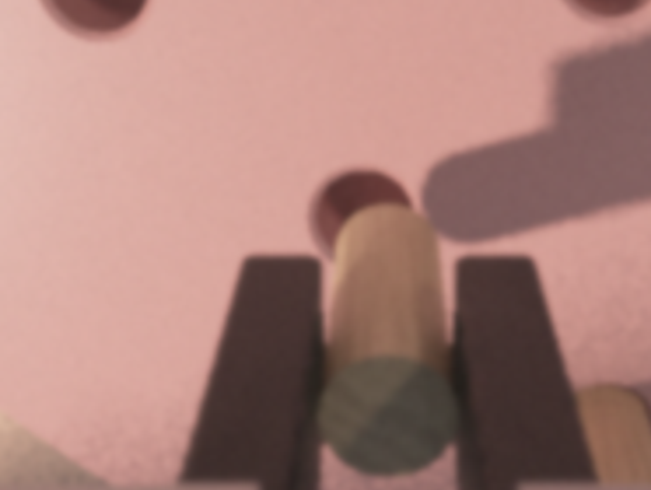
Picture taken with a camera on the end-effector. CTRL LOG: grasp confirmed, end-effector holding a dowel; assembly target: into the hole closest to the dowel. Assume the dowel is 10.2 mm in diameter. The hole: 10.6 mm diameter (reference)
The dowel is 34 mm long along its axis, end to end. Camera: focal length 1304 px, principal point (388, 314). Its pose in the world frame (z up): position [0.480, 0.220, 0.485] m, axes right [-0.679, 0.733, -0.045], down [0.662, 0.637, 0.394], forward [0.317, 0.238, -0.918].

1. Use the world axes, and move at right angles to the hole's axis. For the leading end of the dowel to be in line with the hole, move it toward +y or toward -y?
-y

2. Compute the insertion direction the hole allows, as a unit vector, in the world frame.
[0.00, 0.00, -1.00]

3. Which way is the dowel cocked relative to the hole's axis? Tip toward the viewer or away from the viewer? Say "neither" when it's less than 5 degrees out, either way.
neither

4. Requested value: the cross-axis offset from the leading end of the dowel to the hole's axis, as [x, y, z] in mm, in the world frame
[2.1, -2.1, 0.0]

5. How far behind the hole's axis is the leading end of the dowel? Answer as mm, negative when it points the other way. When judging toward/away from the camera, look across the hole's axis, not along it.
-0.5

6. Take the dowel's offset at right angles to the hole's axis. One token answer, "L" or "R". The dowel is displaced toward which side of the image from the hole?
R

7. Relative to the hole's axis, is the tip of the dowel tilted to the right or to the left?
left

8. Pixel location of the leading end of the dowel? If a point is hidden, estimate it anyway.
(388, 253)

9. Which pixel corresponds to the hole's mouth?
(364, 219)

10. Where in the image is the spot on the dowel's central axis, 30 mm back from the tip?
(388, 390)

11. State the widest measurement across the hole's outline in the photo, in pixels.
100 px

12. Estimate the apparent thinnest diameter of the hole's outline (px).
94 px

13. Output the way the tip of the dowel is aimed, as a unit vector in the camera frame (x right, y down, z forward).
[0.00, -0.39, 0.92]

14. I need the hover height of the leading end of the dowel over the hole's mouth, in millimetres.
10.4 mm

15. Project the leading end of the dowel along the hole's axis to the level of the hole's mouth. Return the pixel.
(392, 219)

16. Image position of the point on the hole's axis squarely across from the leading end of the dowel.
(358, 254)

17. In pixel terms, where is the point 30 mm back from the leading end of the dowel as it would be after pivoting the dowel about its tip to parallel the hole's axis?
(370, 391)

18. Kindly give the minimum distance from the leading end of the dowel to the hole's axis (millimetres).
2.9 mm
